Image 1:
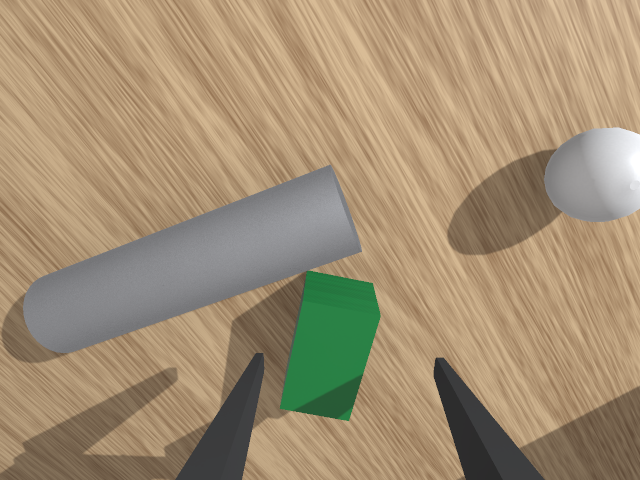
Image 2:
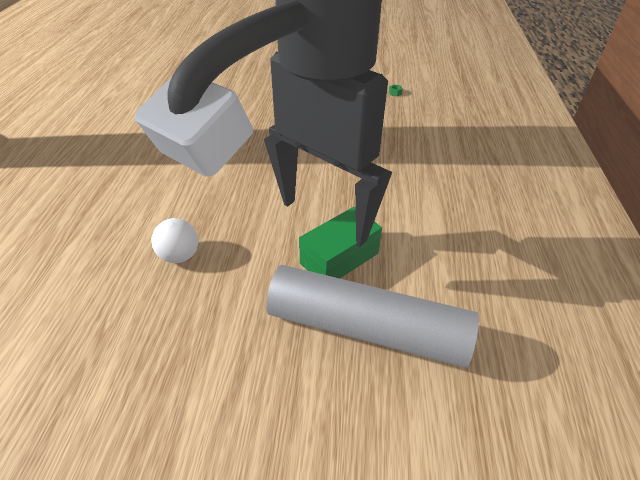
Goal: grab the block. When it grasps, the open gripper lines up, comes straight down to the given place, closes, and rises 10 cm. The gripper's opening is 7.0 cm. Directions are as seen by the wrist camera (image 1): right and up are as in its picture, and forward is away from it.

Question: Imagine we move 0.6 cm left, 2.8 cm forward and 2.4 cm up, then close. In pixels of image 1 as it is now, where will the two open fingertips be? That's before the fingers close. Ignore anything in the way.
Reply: (259, 293) and (402, 297)

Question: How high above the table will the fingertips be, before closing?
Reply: 1.0 cm

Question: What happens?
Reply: It's held firmly, and lifts cleanly.

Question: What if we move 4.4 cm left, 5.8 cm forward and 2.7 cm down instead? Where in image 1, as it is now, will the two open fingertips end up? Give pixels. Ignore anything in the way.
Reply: (202, 374) and (325, 377)
